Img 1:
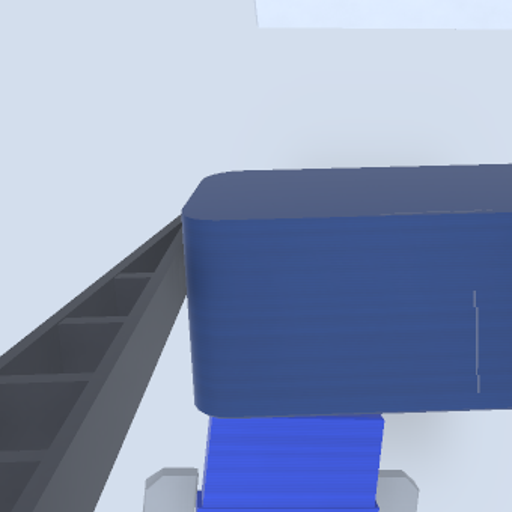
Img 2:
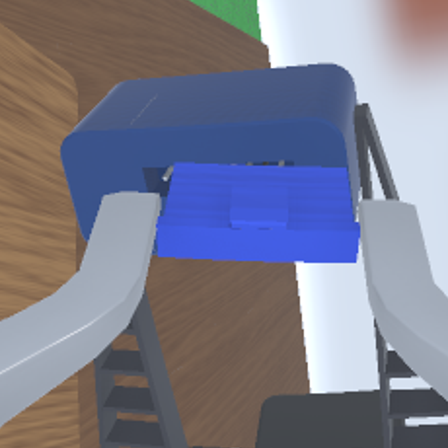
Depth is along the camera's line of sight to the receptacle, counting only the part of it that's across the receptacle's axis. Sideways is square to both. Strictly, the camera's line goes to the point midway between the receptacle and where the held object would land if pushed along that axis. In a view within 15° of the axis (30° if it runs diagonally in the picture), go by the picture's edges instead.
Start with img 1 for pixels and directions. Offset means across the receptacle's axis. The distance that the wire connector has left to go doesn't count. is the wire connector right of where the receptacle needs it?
no
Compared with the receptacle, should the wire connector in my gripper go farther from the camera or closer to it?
It should go closer to the camera.
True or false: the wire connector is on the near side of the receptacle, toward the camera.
False
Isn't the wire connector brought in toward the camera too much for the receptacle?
No
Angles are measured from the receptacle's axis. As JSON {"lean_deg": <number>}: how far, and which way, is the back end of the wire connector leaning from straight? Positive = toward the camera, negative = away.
{"lean_deg": 8}
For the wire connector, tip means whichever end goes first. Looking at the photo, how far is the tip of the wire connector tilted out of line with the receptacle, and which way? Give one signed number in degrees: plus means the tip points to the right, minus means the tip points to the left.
8°
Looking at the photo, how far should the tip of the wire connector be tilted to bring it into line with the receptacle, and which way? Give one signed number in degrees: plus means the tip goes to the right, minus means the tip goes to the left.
-8°
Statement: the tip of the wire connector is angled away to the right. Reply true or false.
true
